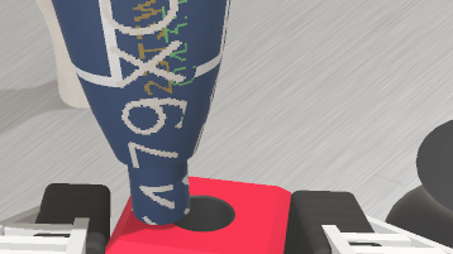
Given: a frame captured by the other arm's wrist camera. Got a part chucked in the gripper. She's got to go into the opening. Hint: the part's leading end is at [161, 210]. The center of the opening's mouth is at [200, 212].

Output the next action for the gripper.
Tilt the part's tail end 5° right, pivoting on its tip. Move the part 5 mm right and 1 mm away from the camera. Then push it straight in.
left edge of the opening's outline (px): [167, 211]
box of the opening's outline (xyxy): [167, 196, 233, 230]
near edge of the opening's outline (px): [200, 230]
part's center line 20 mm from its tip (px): [147, 50]
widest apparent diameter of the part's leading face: 58 px
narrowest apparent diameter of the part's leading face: 30 px
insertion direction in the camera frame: [0.00, 0.84, 0.54]
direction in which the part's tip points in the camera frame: [0.09, 0.84, 0.53]
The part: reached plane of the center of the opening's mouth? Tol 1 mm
yes
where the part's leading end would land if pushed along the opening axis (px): [161, 214]
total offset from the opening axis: 5 mm
